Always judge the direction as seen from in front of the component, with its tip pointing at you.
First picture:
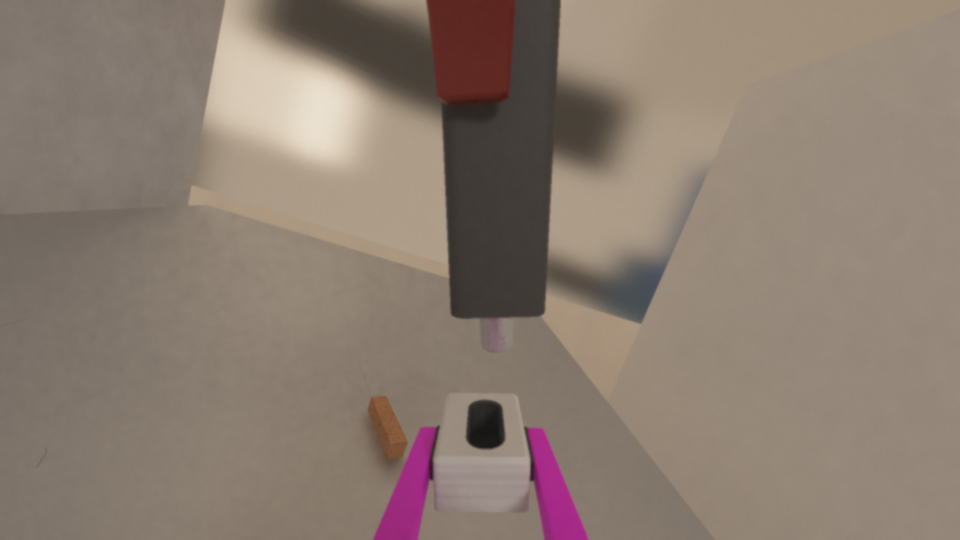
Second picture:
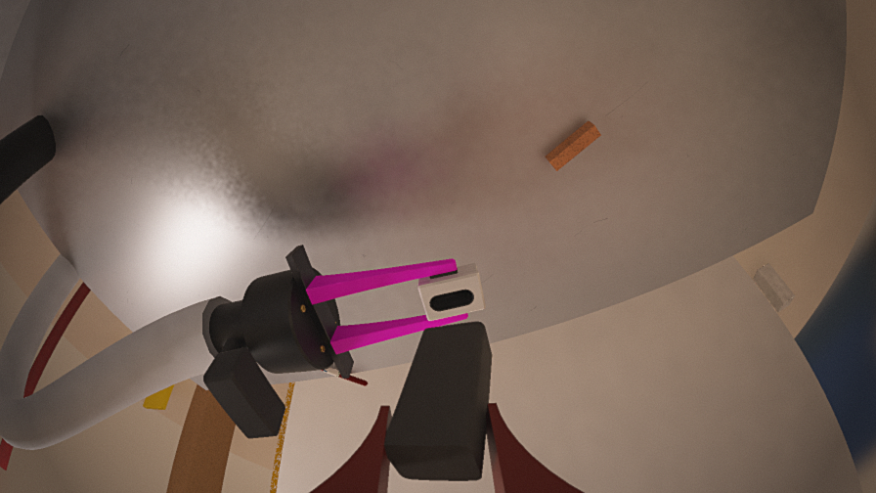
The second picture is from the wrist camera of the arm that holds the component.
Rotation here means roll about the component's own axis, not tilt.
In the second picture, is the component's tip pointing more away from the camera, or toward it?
Away
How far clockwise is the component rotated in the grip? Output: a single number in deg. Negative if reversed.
15
